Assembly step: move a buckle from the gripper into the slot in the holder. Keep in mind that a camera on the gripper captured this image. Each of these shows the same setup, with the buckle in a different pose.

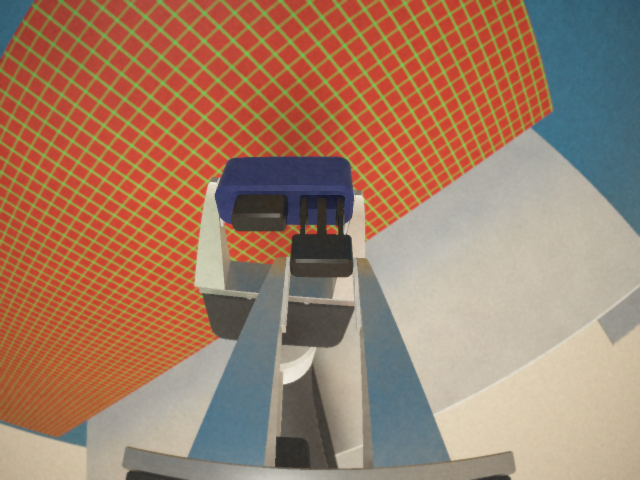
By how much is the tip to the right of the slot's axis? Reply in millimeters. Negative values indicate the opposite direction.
0.0
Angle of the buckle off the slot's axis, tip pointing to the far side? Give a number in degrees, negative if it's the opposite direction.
0
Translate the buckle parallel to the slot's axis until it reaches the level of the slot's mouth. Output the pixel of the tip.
[322, 202]
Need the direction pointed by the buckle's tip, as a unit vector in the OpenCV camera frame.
[0.02, -0.71, 0.70]
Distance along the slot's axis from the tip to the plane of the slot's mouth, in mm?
0.9 mm

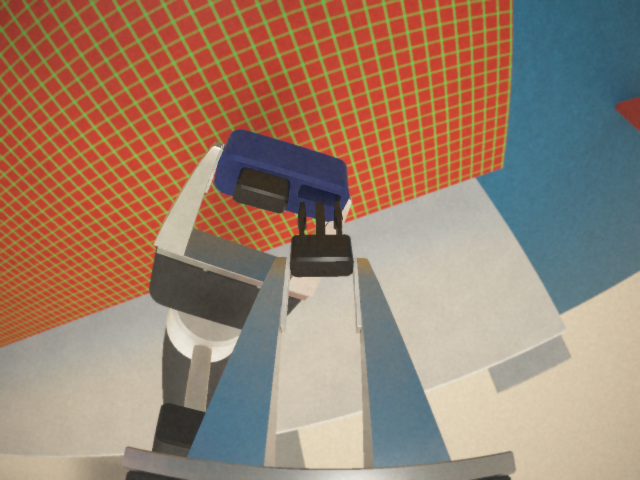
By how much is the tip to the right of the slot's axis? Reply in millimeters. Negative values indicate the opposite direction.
+0.2
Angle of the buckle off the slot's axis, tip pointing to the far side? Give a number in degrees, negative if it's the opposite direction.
+5
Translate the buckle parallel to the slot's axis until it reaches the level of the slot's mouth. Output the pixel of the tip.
[319, 195]
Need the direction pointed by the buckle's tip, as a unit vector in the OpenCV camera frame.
[-0.01, -0.65, 0.76]
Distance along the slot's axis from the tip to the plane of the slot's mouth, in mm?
8.3 mm

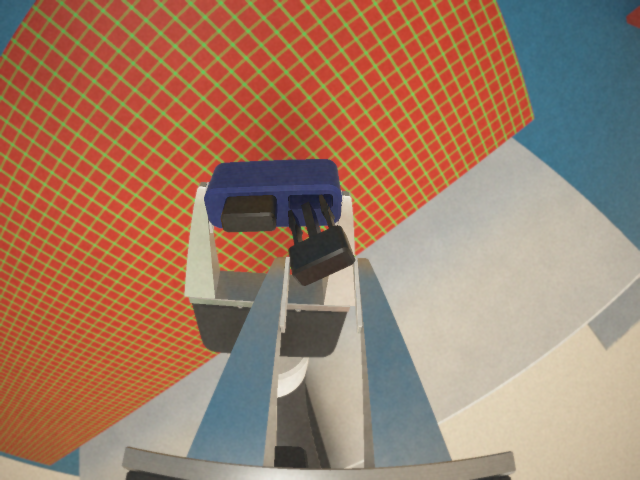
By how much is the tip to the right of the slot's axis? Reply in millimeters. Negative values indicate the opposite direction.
-1.1
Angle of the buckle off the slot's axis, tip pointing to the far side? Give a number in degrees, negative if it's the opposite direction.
0
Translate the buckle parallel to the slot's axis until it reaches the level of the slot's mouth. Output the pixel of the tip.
[308, 204]
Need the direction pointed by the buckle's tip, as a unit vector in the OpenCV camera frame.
[-0.17, -0.65, 0.74]
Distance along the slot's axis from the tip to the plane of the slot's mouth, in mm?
2.6 mm

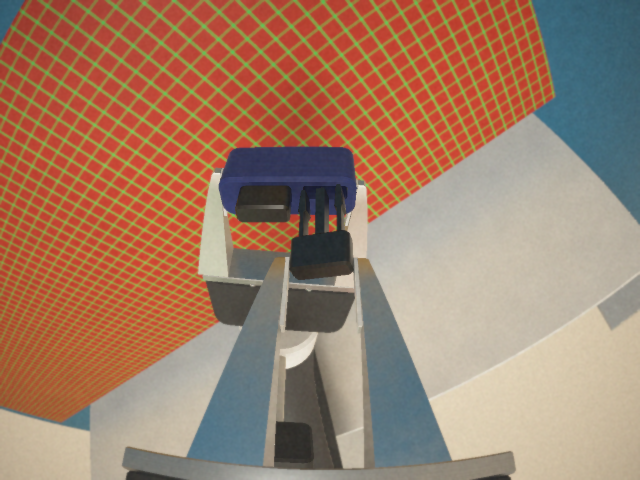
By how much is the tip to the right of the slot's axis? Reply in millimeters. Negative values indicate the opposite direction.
-1.2
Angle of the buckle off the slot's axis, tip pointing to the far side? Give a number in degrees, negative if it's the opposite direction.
-9
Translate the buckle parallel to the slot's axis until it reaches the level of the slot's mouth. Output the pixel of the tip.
[322, 183]
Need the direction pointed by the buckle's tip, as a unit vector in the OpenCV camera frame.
[0.02, -0.85, 0.53]
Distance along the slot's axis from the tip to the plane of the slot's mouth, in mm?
5.4 mm

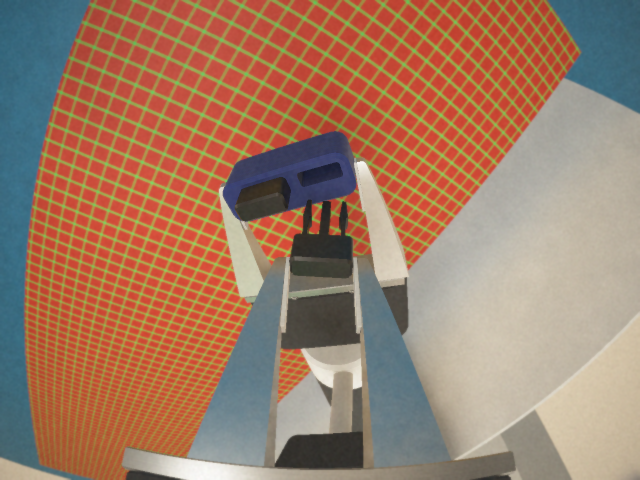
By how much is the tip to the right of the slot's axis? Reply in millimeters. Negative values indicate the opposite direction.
+3.6
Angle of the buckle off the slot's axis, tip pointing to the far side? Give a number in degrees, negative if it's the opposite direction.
-1
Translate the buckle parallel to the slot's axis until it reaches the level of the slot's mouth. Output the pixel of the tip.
[327, 196]
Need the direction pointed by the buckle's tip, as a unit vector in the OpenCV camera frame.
[0.08, -0.67, 0.74]
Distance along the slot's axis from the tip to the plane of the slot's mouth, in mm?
7.9 mm

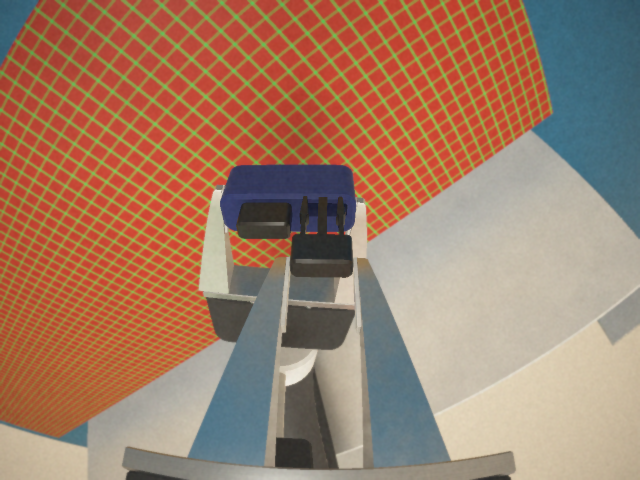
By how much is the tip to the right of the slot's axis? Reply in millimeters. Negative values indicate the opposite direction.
-1.0
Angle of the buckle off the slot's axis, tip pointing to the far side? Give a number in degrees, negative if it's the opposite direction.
-1
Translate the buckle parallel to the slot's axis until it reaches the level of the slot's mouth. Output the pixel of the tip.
[322, 200]
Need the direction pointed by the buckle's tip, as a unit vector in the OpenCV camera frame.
[0.03, -0.72, 0.69]
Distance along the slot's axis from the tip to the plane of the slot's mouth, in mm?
1.6 mm
